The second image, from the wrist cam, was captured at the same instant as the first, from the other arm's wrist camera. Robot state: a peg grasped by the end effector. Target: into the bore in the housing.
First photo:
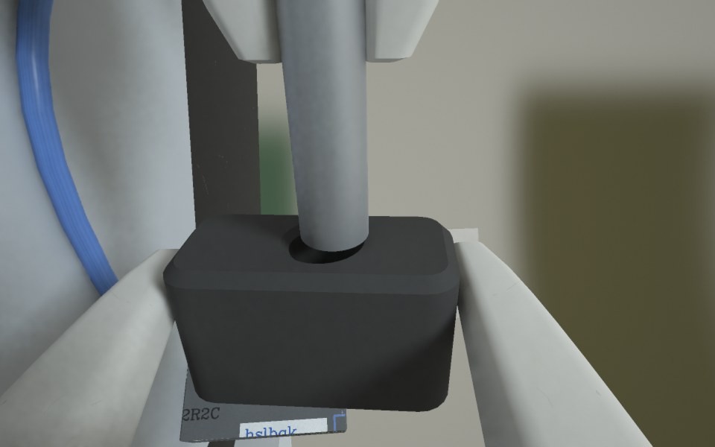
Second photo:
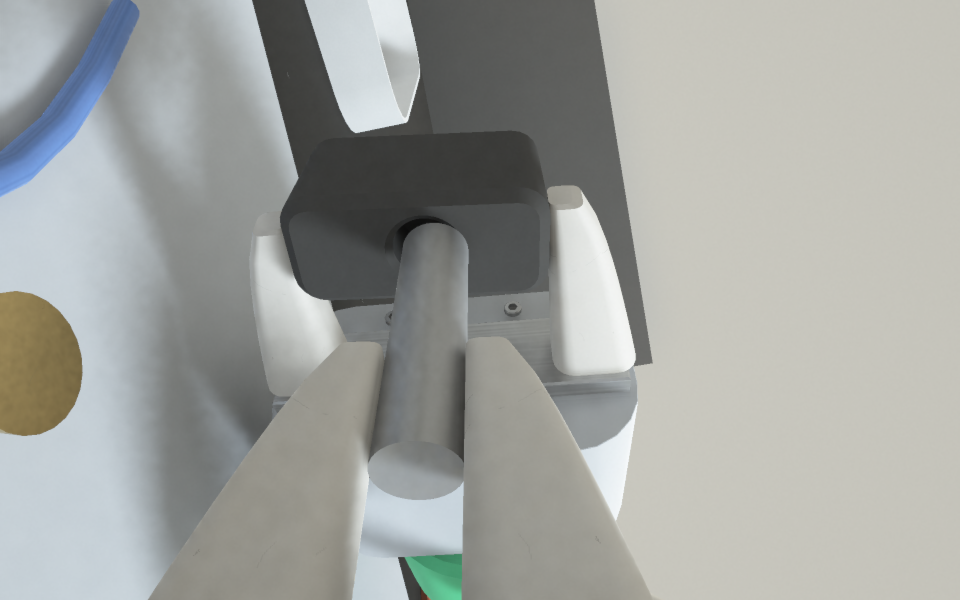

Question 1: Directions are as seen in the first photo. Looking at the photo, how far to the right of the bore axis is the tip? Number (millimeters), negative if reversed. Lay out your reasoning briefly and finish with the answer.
Tip at [334, 231], bore at [322, 239]
Gap along the axis ≈ 1.3 mm
Pushed straight in, it lands at [335, 238]
Its miss has a component of 12.4 px right
Scale that way ≈ 5.45 px/mm
Offset = 12.4 / 5.45 = 2.3 mm
Final answer: 2.3

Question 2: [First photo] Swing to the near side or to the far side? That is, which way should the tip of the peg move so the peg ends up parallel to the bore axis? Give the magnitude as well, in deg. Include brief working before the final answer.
If it were straight, the peg would be seen about 60° from end-on
It's seen about 58° from end-on
Its rear end leans 60 - 58 = 2° to the near side, so its tip points to the far side
Final answer: Near side, 2°

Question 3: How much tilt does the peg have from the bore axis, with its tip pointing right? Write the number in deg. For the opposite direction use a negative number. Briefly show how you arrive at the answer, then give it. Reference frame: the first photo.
Tip at [334, 231]
30 mm back along its center line: [324, 61]
If it were straight, that would be at [325, 60]
The difference has a component of 1.2 px left
At about 6.68 px/mm, that's 1.2 / 6.68 = 0.2 mm
Its rear end leans asin(0.2 / 30) = 0° that way
Final answer: 0
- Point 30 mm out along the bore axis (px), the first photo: [310, 70]
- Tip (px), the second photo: [435, 250]
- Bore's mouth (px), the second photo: [424, 250]
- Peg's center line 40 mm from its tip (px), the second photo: [421, 413]
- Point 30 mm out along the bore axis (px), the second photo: [412, 355]
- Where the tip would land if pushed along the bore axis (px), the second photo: [436, 247]
